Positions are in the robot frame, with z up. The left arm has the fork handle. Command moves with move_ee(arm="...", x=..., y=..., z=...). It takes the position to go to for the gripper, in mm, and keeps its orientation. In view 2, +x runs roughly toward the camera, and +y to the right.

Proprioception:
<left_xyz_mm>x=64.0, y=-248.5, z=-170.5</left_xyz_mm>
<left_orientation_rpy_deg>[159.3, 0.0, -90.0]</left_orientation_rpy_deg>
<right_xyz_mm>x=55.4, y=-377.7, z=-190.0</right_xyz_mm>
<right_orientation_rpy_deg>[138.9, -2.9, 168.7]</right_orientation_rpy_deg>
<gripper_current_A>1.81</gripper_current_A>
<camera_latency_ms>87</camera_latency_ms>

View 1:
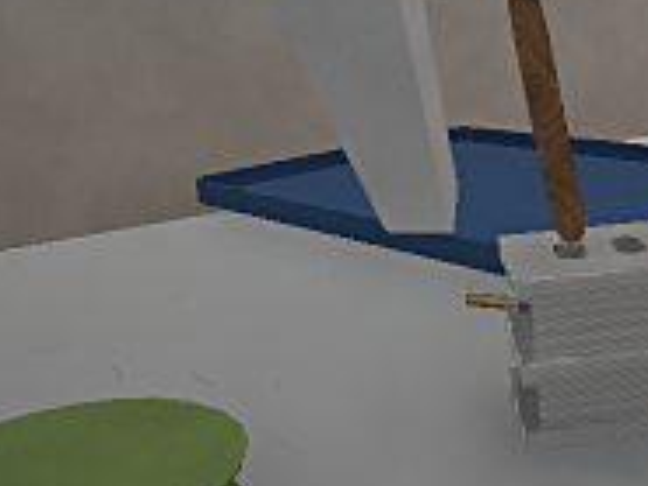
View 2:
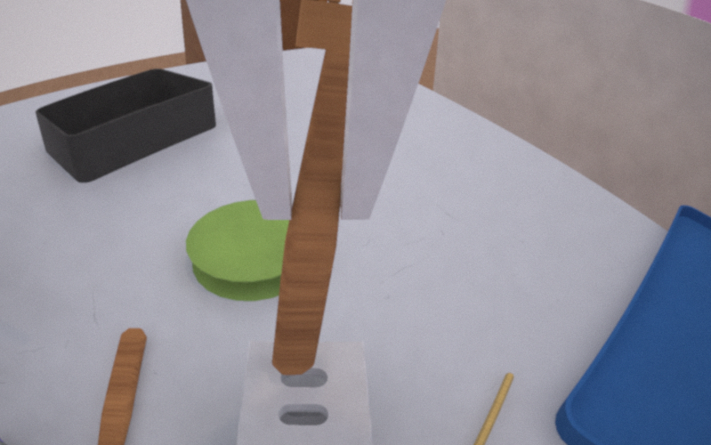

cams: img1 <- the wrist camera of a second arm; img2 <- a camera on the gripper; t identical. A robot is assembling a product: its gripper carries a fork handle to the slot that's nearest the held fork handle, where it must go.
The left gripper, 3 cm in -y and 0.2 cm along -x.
move_ee(arm="left", x=62.0, y=-278.5, z=-170.5)
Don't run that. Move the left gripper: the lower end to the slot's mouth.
move_ee(arm="left", x=64.1, y=-244.8, z=-174.1)
